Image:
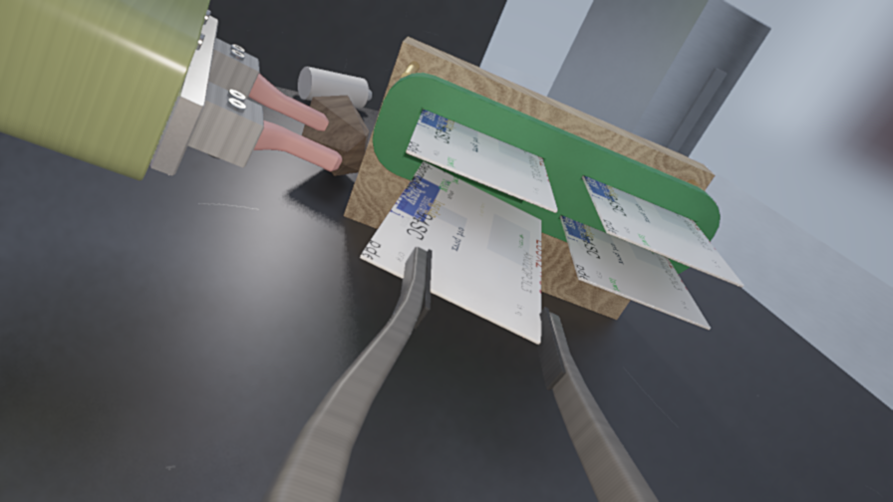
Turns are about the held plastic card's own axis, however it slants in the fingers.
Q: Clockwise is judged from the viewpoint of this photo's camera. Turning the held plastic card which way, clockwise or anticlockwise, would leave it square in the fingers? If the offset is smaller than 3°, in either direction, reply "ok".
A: Clockwise
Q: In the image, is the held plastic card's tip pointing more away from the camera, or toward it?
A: Away
